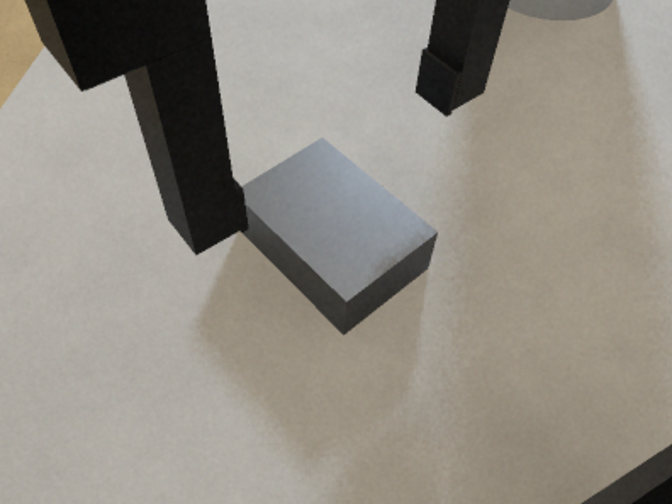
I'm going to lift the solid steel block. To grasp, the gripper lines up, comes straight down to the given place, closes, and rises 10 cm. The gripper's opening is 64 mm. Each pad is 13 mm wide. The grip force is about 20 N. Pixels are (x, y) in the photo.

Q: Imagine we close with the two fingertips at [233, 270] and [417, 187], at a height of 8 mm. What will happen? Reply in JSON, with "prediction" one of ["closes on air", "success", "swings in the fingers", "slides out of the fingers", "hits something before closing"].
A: {"prediction": "success"}
